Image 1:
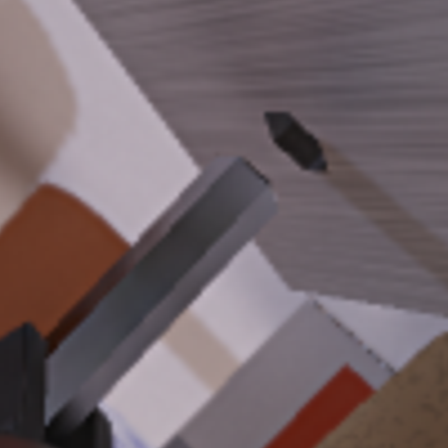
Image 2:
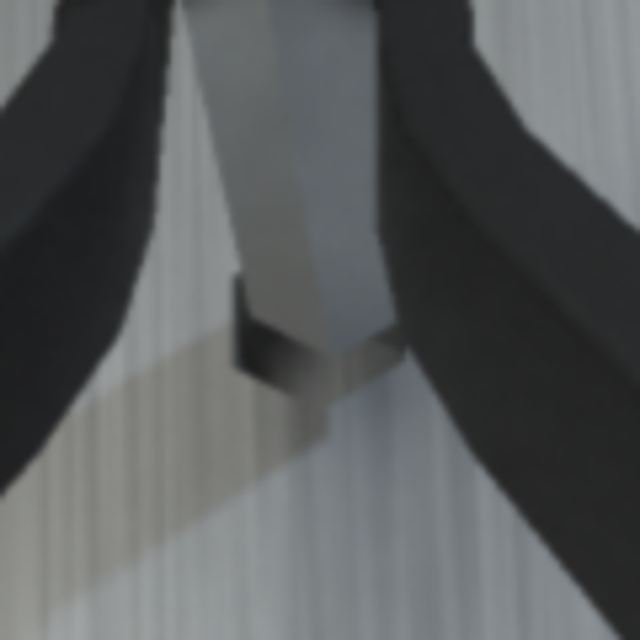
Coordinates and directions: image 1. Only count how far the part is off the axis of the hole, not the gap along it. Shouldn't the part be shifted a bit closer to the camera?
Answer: No

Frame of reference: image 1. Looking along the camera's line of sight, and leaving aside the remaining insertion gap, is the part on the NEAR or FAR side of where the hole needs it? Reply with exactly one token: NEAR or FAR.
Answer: NEAR

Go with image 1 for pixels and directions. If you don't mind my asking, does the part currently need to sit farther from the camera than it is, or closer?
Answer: farther

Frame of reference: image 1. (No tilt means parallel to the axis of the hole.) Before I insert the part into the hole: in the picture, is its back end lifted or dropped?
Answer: Dropped

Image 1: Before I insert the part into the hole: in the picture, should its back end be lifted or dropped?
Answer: Lifted
